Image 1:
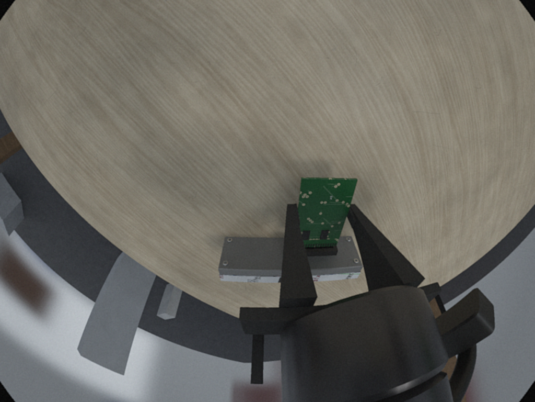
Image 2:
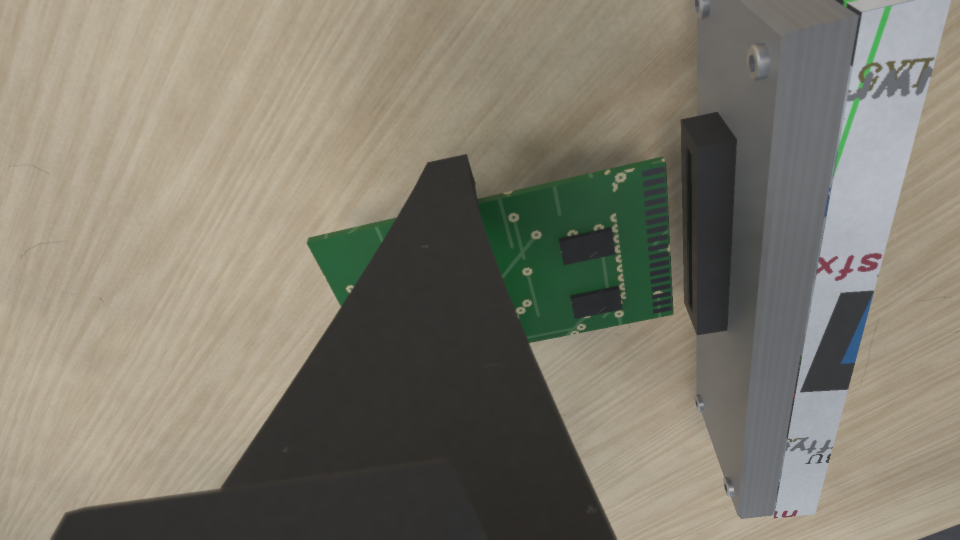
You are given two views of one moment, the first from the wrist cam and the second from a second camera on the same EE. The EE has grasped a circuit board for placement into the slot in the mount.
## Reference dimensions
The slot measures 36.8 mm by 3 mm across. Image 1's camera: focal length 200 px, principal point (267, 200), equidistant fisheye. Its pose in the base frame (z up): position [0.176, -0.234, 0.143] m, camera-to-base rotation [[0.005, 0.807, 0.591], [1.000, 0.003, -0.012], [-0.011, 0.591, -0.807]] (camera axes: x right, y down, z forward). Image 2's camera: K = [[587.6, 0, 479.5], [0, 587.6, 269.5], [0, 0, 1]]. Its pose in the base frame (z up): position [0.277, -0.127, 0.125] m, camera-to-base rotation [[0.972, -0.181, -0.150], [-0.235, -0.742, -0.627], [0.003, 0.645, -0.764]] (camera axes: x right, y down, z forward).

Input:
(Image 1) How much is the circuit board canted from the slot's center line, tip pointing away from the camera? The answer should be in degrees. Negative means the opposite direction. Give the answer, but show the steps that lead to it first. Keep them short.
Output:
If it were straight, the circuit board would be seen about 42° from end-on
It's seen about 40° from end-on
Its rear end leans 42 - 40 = 2° toward the camera, so its tip points away from the camera
So: 2
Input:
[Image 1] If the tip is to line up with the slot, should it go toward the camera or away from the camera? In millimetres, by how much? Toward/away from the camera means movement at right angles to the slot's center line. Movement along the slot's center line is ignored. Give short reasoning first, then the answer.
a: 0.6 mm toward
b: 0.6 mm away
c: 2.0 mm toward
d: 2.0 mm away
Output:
Image 1: tip at (315, 246), slot at (311, 247)
Image 2: tip at (669, 243), slot at (689, 237)
Let g be the gap along the axis, d the offset away from image 1's camera, and s the offset to the right in image 1
s ≈ 2.6 mm
In image 1 it looks 1.4 mm out along the axis: 0.67 g + 0.74 d - 0.01 s = 1.4
In image 2 it looks 3.6 mm out along the axis: 0.98 g + 0.1 d - 0.17 s = 3.6
Solving: g = 4.3 mm, d = -2.0 mm
So: d
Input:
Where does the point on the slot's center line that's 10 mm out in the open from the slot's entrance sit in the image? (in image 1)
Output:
(313, 238)
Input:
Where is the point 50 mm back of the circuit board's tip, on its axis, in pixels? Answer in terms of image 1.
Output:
(327, 195)
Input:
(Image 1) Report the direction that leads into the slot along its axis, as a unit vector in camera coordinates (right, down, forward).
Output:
[0.00, 0.81, 0.59]
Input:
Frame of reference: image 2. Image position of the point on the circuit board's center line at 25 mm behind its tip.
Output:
(533, 271)
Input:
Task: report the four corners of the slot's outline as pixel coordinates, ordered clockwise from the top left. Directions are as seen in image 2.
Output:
(686, 146), (691, 155), (692, 312), (688, 302)
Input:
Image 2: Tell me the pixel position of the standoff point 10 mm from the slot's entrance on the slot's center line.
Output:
(635, 247)
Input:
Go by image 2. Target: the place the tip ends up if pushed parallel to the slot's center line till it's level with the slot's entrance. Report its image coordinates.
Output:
(693, 238)
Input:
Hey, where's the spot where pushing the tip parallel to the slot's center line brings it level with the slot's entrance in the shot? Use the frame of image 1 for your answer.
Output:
(314, 249)
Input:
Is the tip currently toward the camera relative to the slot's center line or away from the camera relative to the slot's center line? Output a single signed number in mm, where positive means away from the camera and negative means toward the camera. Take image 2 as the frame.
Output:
-3.3
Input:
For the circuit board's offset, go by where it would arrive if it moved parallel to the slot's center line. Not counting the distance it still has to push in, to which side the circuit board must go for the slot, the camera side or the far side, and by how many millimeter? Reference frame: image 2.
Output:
To the far side, 3.3 mm.
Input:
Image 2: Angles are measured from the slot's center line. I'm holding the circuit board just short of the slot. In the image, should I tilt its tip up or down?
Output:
Down
